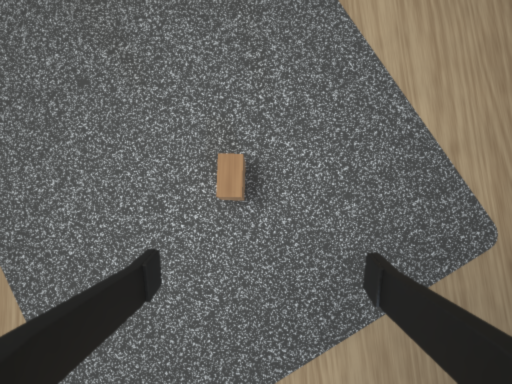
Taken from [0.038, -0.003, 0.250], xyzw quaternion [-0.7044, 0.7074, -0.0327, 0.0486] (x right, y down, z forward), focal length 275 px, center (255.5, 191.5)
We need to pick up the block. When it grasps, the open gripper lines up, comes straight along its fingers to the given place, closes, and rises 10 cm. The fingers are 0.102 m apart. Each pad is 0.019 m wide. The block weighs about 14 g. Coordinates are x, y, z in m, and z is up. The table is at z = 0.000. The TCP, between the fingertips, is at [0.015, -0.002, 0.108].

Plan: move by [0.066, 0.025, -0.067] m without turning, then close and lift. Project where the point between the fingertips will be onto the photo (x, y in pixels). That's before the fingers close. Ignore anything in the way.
[229, 166]

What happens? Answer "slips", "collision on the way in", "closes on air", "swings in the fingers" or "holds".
closes on air
